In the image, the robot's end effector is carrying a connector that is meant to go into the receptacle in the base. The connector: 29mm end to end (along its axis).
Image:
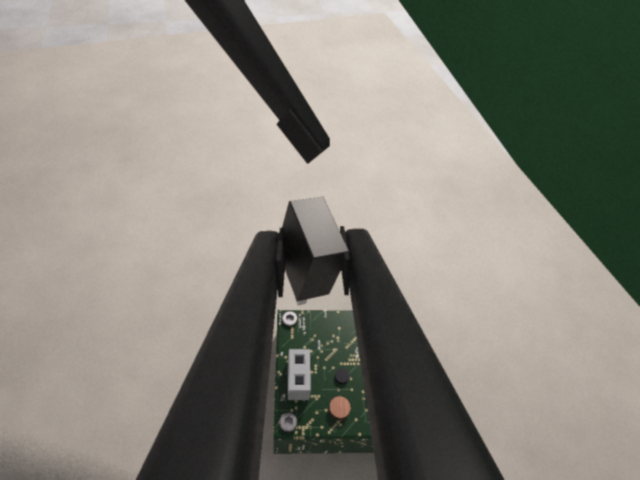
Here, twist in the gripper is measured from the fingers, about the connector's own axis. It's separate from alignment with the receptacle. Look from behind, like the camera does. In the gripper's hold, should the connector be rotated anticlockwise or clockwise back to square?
It should be rotated clockwise by 19 degrees.
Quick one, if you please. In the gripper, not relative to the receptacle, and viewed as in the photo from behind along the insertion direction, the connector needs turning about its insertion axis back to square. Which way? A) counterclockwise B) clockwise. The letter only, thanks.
B
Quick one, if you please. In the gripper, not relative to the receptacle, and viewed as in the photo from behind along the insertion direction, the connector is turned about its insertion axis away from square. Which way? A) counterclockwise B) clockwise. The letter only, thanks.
A
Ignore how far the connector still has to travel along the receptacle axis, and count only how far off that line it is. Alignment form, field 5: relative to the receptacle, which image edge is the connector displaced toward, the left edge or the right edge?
Left edge
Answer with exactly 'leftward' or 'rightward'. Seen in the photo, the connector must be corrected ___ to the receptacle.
rightward
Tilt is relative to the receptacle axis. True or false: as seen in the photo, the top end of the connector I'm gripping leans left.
False
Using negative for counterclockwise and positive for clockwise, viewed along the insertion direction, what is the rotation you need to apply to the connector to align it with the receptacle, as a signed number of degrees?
+19°
